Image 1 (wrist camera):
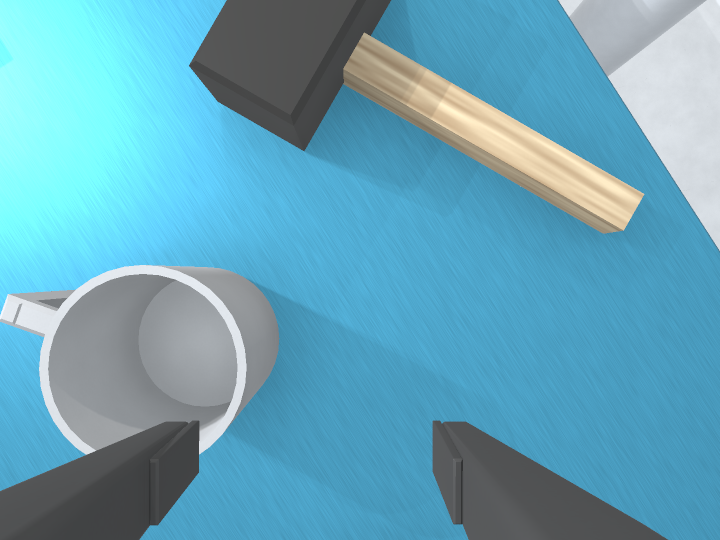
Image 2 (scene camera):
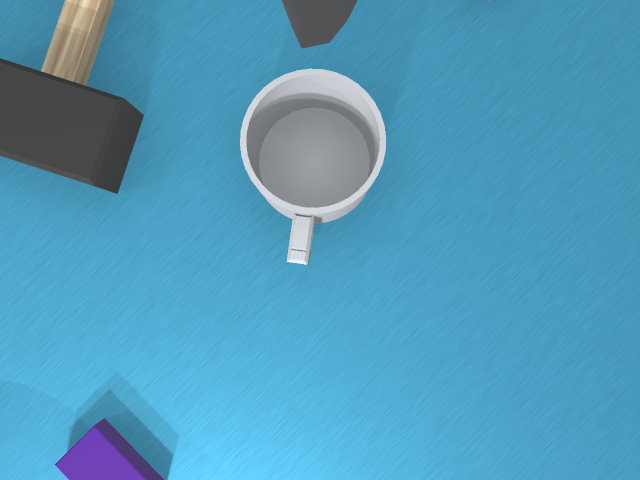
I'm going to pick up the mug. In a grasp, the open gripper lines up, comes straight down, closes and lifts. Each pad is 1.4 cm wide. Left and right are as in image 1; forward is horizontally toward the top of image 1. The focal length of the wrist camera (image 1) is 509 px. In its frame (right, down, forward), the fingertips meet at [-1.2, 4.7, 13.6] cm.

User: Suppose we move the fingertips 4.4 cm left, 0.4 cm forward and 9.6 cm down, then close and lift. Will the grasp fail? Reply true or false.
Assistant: false
